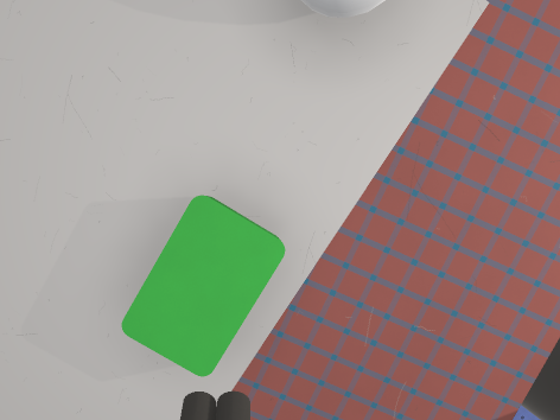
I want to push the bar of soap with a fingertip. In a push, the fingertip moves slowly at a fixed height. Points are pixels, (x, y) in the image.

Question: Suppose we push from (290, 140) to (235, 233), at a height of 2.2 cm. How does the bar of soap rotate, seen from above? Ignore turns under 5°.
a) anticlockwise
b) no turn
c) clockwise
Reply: b
